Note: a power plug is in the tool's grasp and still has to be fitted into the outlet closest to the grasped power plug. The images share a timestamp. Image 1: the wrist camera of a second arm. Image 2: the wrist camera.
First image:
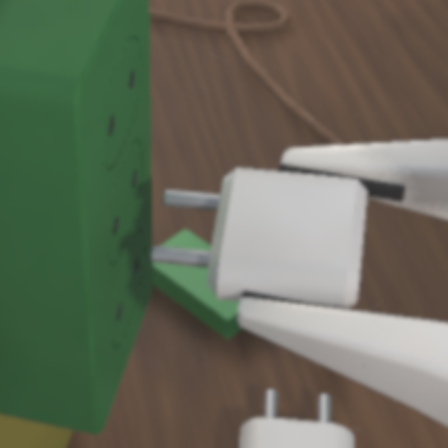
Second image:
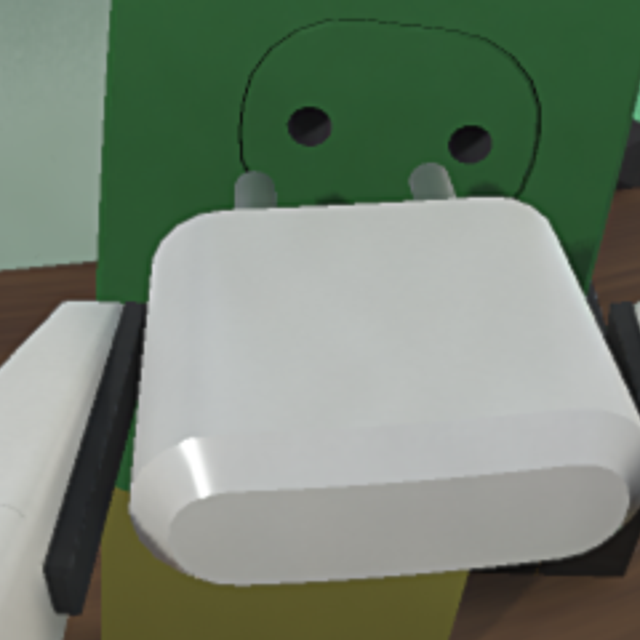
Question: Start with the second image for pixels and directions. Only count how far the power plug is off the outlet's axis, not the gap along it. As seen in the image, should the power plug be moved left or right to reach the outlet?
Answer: Right

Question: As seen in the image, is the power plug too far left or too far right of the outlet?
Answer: Too far left

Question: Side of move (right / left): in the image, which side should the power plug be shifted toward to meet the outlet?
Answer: Right

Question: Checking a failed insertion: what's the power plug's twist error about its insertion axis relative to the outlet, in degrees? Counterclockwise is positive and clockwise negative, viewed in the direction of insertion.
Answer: 8°

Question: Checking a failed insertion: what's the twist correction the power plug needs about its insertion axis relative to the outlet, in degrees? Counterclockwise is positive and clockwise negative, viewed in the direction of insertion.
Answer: -8°

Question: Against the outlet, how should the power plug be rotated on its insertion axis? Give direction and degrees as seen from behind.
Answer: Clockwise 8°

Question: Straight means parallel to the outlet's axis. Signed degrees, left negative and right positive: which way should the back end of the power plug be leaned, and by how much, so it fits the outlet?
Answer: -5°
